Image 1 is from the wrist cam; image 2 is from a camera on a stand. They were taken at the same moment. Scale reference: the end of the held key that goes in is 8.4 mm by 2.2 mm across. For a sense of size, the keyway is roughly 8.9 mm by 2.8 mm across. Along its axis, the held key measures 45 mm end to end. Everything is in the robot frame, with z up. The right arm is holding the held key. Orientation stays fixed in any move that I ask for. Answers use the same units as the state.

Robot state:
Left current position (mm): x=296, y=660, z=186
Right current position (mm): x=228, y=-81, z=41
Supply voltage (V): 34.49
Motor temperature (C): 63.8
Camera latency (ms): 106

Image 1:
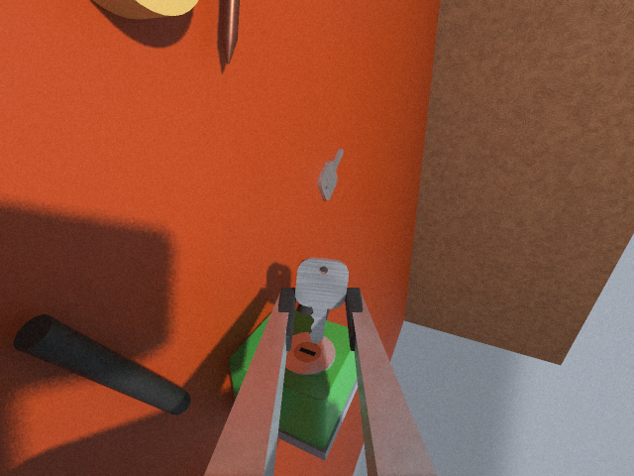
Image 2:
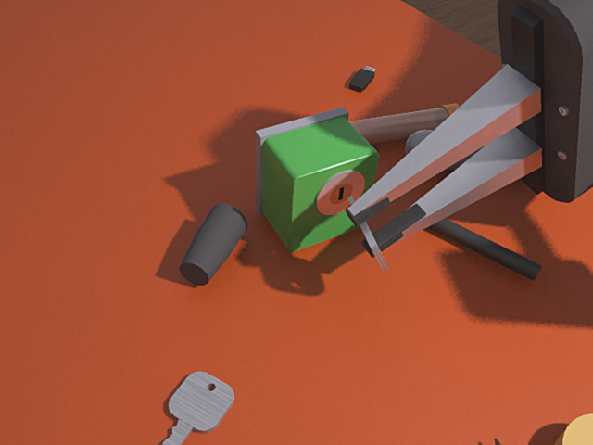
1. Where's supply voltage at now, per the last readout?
34.49 V
